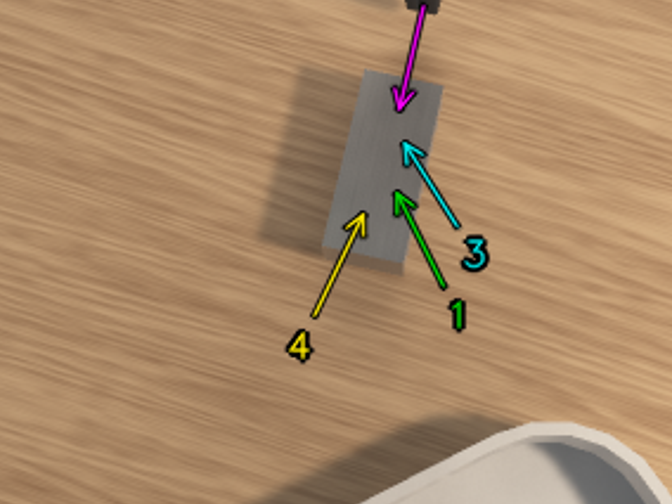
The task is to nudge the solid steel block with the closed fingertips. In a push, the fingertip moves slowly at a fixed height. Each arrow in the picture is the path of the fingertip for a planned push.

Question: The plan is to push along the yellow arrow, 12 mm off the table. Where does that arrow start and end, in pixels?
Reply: From (314, 316) to (363, 214)

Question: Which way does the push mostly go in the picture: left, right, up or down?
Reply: up

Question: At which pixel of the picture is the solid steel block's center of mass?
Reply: (383, 173)

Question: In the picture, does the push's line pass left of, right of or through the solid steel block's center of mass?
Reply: Through it

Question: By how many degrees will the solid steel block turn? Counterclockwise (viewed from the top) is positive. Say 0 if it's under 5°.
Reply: 0
